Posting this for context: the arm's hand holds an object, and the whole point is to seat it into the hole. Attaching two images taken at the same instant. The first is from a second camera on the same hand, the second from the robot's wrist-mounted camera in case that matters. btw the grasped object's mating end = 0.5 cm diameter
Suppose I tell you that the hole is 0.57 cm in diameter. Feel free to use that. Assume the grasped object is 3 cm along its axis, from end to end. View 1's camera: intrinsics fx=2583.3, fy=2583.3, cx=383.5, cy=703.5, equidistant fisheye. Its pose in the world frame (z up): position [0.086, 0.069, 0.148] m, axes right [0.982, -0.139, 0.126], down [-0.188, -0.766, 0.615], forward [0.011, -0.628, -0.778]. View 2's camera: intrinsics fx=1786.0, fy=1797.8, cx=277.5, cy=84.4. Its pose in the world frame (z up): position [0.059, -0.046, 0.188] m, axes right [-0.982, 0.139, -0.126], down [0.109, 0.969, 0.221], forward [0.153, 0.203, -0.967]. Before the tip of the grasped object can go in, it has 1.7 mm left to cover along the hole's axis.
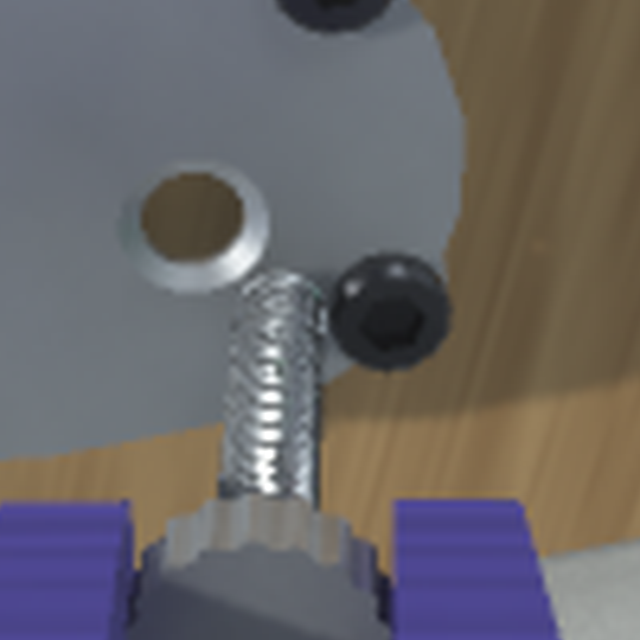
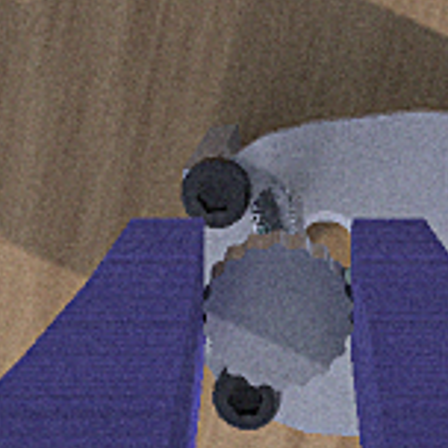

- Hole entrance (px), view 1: (193, 226)
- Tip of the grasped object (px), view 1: (280, 309)
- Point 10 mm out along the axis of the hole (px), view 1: (206, 318)
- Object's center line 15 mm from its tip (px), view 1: (270, 463)
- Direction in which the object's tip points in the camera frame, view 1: [0.00, -0.63, 0.78]
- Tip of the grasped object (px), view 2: (277, 209)
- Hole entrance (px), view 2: (325, 251)
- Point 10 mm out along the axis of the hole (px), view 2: (314, 285)
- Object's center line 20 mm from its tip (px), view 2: (277, 276)
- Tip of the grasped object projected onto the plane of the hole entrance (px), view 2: (280, 203)
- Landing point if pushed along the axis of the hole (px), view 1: (277, 294)

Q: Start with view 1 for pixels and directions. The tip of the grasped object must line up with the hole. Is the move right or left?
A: Left

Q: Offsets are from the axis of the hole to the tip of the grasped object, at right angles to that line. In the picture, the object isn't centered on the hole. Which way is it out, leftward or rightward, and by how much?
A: Rightward, 4 mm

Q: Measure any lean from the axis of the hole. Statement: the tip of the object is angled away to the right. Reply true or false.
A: true

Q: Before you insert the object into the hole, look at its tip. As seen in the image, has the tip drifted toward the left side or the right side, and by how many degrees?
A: The right side, 7 degrees

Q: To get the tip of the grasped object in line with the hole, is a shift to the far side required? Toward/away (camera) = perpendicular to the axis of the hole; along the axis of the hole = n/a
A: No

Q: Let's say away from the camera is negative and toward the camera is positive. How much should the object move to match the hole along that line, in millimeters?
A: +5 mm

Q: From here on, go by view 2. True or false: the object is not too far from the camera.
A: True

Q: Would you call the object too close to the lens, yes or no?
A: Yes
